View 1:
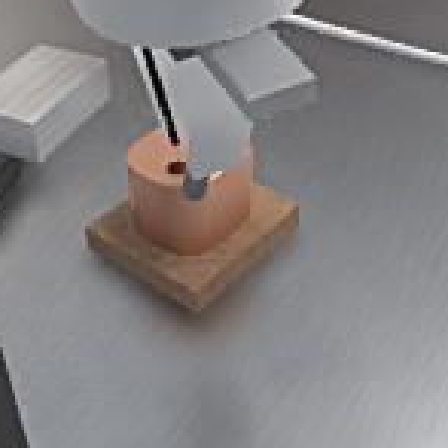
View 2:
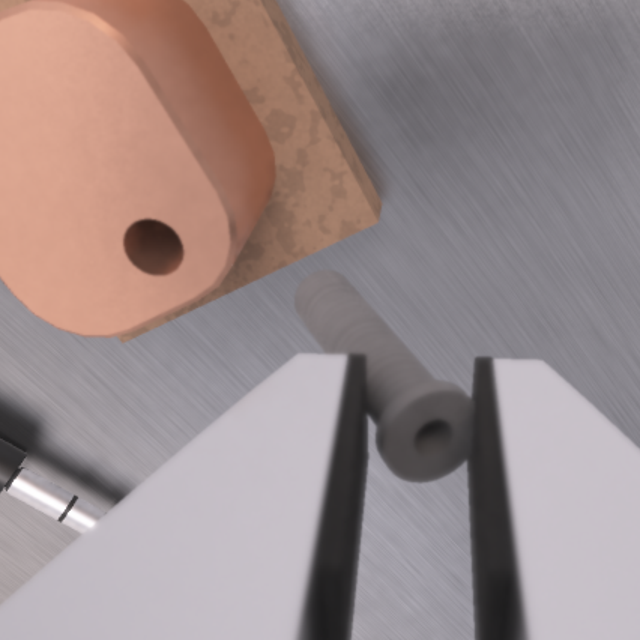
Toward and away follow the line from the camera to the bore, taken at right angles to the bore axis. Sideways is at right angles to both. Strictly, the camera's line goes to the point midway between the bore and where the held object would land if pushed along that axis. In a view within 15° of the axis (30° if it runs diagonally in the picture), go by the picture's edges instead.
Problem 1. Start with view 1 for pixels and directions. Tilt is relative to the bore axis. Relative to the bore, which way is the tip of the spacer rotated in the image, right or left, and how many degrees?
Left, 7 degrees
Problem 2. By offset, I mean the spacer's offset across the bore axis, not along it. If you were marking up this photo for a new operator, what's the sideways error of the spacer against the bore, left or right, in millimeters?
Right, 4.8 mm
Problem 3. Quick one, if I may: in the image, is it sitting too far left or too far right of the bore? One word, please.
right
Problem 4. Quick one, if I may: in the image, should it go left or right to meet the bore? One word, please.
left
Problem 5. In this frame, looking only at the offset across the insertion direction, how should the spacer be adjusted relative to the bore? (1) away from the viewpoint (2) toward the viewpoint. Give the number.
1
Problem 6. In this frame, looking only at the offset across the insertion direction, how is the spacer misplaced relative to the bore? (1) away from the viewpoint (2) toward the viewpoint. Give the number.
2
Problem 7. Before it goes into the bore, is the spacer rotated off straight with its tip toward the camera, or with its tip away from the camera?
It's rotated with its tip away from the camera.
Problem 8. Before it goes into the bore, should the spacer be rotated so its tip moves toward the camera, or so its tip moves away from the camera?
It should be rotated so its tip moves toward the camera.
